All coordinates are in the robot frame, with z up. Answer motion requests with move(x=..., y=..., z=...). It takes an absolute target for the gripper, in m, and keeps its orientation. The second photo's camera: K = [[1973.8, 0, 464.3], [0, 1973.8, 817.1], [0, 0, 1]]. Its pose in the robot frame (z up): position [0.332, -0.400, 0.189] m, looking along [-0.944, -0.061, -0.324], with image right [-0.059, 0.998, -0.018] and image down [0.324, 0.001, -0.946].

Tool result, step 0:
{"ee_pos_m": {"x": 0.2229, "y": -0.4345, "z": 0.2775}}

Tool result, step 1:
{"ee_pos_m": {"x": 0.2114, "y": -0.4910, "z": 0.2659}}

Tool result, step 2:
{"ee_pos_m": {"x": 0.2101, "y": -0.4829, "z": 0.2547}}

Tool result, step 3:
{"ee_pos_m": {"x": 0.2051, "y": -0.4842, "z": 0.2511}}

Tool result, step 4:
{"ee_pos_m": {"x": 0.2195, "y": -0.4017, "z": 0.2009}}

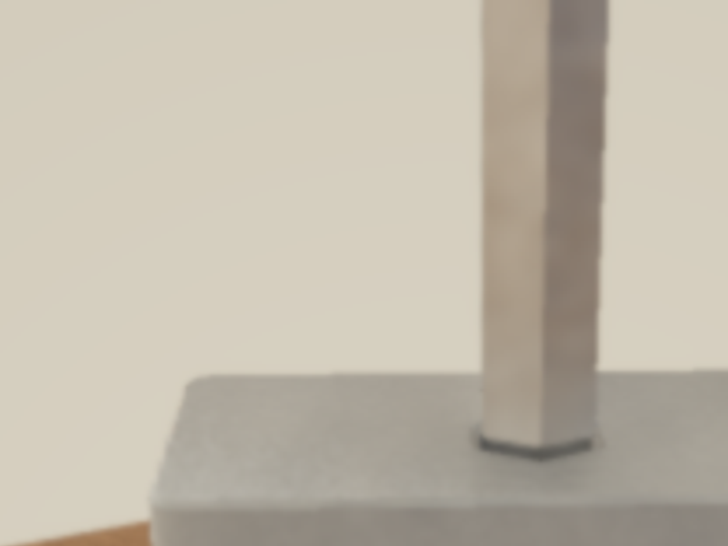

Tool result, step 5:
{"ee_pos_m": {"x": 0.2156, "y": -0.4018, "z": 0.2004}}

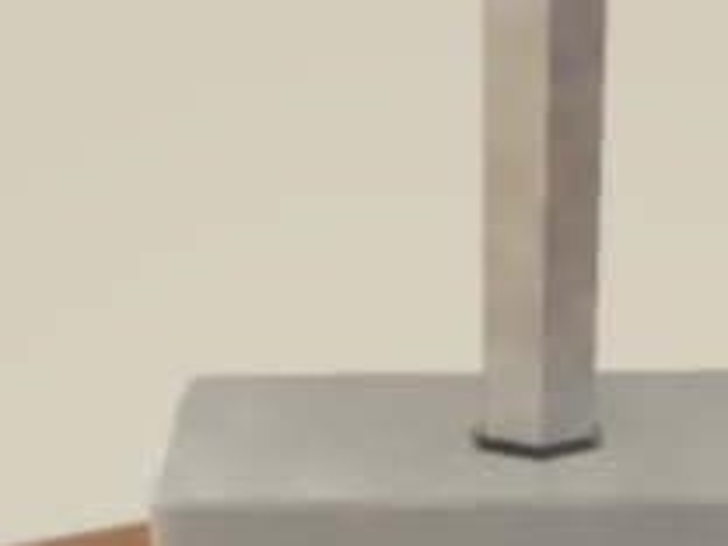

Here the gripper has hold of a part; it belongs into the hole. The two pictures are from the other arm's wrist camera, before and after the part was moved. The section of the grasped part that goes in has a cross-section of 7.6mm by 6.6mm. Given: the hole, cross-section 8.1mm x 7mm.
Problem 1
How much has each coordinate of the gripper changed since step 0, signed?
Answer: {"x": -0.0073, "y": 0.0327, "z": -0.0771}

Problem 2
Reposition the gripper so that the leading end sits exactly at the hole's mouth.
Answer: move(x=0.2156, y=-0.4018, z=0.2002)

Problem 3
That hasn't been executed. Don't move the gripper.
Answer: move(x=0.2156, y=-0.4018, z=0.2004)
